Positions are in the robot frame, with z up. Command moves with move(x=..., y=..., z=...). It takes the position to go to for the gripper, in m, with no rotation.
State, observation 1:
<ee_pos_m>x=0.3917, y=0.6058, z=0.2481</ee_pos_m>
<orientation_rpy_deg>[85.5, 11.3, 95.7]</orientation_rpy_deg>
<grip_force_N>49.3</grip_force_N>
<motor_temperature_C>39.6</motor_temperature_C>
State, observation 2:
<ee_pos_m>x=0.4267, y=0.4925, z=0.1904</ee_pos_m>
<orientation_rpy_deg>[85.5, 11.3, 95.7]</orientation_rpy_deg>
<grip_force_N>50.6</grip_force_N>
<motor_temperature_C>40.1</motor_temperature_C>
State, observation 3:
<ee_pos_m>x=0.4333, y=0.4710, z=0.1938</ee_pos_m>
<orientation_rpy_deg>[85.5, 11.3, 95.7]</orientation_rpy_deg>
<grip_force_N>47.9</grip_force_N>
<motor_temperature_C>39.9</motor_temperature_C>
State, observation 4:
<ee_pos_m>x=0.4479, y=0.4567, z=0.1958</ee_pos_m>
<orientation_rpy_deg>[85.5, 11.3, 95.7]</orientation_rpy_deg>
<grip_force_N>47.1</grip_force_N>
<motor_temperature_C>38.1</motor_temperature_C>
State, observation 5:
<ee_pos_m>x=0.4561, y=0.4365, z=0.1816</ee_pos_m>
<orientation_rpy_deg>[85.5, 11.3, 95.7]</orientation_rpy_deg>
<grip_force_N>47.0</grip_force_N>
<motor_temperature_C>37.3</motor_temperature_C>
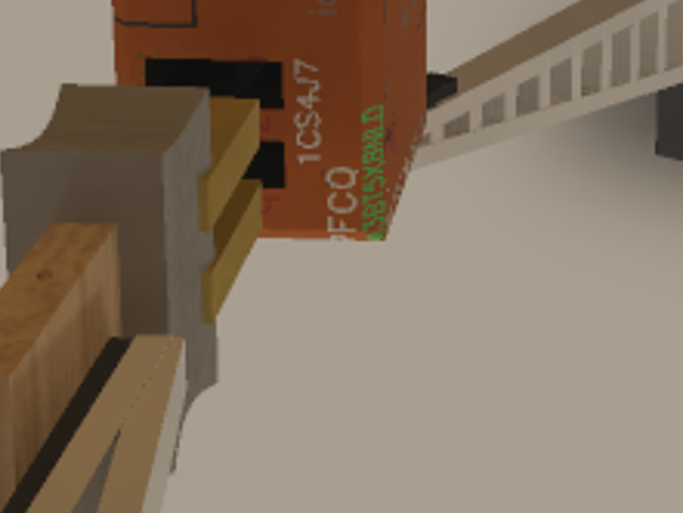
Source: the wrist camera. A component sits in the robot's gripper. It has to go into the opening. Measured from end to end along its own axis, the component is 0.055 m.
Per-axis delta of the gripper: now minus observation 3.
x=0.0228, y=-0.0345, z=-0.0122

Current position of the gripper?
x=0.4561, y=0.4365, z=0.1816
